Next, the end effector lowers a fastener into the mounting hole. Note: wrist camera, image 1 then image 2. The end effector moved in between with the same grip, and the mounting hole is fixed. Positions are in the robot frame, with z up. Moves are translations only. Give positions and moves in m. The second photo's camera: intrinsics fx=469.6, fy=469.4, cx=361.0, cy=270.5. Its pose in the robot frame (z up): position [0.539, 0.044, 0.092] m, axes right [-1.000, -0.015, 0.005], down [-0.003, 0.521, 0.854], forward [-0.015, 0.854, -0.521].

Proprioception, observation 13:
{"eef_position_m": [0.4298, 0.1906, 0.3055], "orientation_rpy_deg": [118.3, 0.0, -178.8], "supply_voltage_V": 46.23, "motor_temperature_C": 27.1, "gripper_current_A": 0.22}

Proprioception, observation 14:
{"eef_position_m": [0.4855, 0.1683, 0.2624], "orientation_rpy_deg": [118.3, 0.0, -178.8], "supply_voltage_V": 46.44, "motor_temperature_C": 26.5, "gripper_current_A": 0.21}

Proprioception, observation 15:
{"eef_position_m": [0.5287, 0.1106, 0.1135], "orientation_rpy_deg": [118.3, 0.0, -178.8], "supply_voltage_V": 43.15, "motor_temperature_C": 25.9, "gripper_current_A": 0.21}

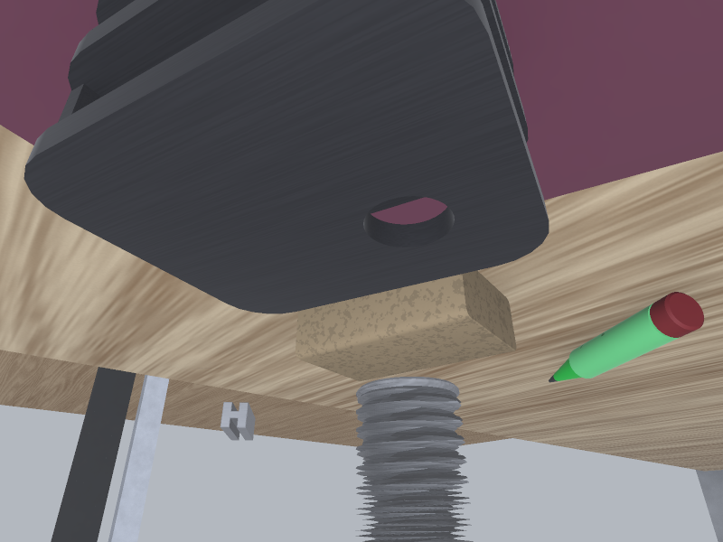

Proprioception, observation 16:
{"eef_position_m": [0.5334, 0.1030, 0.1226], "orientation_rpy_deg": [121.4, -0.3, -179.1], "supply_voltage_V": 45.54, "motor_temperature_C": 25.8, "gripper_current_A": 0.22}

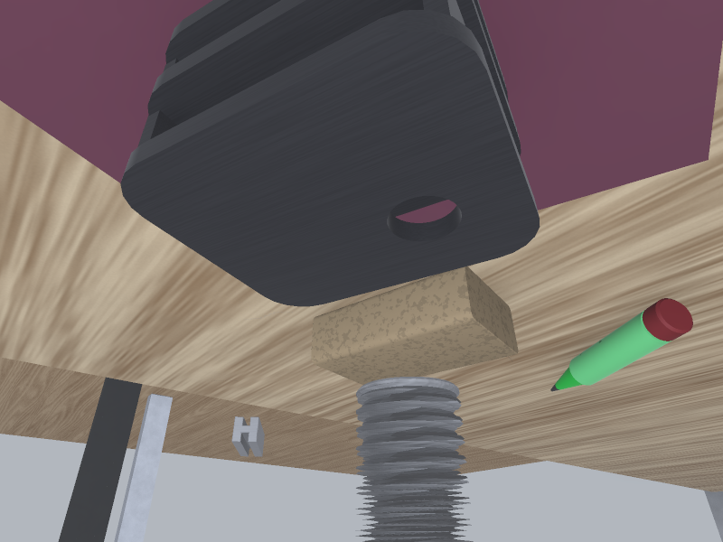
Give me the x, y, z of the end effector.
[0.5334, 0.1030, 0.1226]
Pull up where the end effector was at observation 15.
[0.5287, 0.1106, 0.1135]
